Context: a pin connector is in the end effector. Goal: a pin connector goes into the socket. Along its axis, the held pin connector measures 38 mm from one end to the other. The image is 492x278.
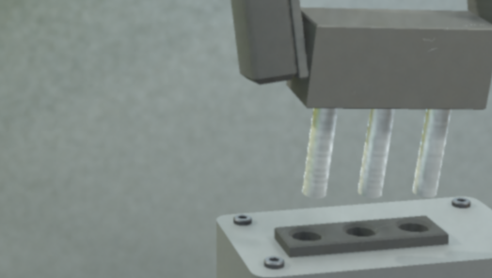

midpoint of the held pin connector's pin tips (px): x=369, y=193
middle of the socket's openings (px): x=360, y=229
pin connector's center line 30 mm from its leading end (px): x=390, y=55
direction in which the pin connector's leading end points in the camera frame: [-0.06, 0.94, 0.33]
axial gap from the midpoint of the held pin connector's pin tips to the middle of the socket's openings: 10.7 mm
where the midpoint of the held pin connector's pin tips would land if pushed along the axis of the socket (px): x=367, y=241
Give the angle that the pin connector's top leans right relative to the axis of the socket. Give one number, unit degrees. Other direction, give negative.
6
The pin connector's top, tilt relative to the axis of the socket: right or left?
right
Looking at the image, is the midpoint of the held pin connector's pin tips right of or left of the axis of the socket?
right
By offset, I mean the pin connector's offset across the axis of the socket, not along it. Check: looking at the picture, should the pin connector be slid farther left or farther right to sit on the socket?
Farther left
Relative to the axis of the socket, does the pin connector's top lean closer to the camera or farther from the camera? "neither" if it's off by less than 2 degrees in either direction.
closer
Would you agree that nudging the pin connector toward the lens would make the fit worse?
Yes
